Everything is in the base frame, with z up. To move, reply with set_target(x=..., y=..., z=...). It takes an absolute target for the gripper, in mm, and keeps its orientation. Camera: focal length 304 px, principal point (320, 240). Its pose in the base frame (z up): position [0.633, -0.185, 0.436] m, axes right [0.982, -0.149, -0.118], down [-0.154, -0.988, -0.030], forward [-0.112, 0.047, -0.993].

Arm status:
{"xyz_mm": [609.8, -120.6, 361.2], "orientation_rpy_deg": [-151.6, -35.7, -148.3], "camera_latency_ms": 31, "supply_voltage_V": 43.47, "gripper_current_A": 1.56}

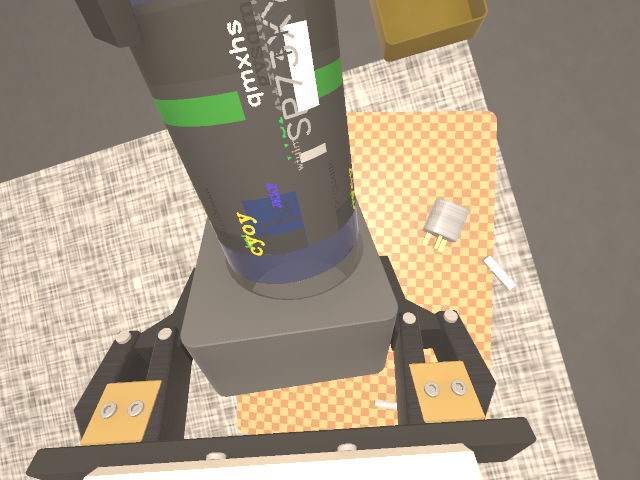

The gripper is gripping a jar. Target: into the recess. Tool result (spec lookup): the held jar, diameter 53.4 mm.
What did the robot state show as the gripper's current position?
[609.8, -120.6, 361.2]
